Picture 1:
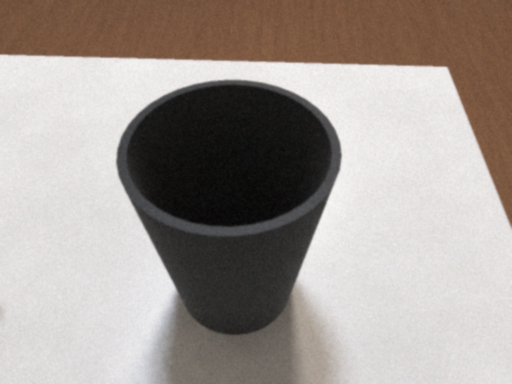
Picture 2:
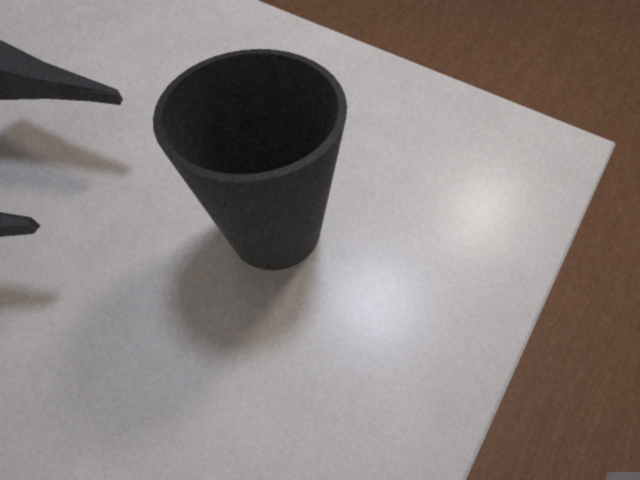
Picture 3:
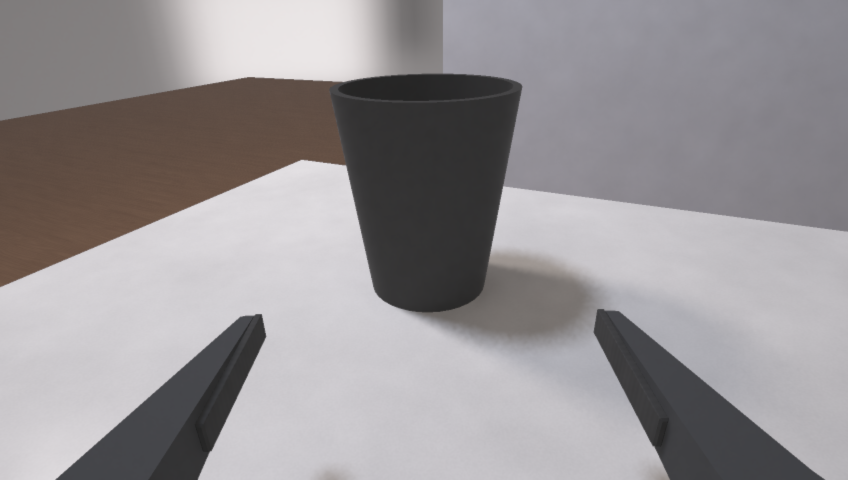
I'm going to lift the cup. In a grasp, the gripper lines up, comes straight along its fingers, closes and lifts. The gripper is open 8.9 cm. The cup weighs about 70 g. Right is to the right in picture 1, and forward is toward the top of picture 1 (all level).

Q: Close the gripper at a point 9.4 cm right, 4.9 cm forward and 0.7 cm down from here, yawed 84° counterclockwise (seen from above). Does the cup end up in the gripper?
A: Yes.

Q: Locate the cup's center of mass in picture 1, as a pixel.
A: (233, 229)
